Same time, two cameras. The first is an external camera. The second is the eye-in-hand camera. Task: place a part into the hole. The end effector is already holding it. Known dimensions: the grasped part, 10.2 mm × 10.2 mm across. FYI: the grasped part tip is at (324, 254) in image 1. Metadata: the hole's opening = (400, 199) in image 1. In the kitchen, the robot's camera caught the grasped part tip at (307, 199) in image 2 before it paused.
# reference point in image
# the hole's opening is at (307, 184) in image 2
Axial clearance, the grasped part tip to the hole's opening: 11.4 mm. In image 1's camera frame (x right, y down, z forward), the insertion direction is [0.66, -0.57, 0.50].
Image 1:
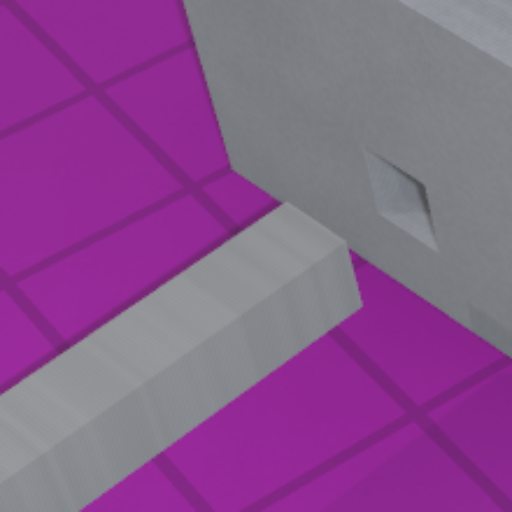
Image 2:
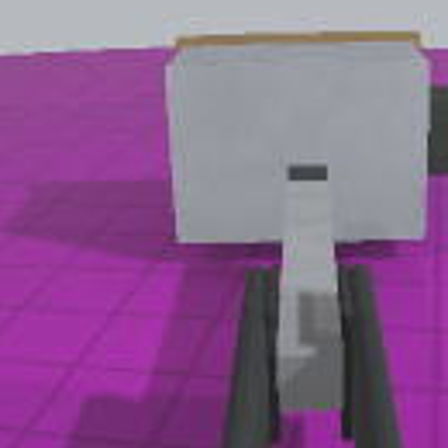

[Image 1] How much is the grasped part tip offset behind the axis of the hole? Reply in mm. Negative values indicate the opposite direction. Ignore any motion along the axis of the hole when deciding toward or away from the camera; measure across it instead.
0.2

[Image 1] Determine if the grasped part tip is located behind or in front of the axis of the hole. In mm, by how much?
0.2 mm behind
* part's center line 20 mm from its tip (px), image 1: (183, 353)
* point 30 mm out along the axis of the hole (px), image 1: (193, 344)
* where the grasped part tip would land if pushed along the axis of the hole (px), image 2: (307, 185)
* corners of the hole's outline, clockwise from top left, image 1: (361, 144), (424, 184), (439, 253), (377, 213)

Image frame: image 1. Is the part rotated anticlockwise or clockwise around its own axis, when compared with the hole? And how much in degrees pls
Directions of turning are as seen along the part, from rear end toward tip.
0.0 degrees
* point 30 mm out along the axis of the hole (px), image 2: (308, 224)
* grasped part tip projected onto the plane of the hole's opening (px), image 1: (400, 200)
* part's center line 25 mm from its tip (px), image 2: (308, 235)

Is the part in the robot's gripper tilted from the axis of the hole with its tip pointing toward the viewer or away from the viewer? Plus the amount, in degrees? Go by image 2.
0.0 degrees
